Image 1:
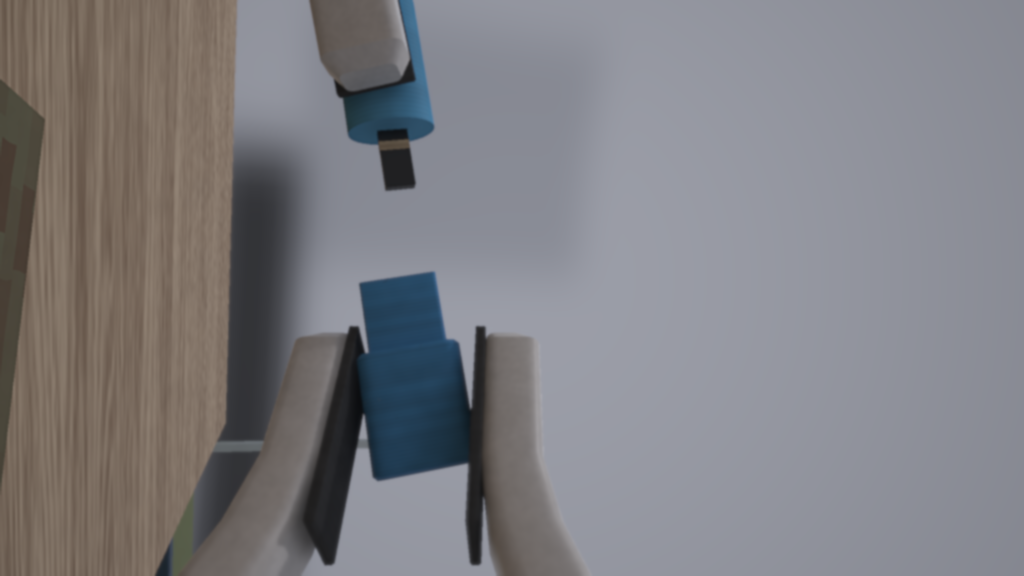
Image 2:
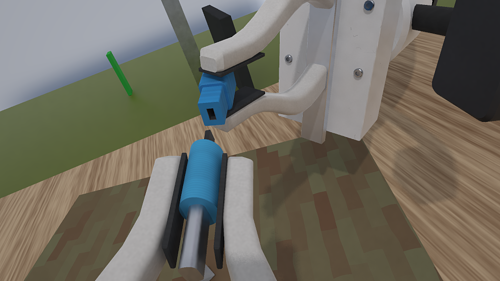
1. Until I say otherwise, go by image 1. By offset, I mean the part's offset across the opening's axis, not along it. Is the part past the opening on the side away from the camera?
No
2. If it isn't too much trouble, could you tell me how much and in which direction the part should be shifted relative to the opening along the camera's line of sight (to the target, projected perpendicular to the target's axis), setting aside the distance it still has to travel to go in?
2 mm away from the camera
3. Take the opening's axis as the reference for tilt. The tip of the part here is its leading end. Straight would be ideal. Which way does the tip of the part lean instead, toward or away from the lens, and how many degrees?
Away from the lens, 4.0°
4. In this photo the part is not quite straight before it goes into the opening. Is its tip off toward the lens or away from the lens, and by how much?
Away from the lens, 4.0°
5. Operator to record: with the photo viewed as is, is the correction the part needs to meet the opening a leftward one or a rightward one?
Leftward
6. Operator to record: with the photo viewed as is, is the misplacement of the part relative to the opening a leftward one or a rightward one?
Rightward
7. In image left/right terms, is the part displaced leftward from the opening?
No
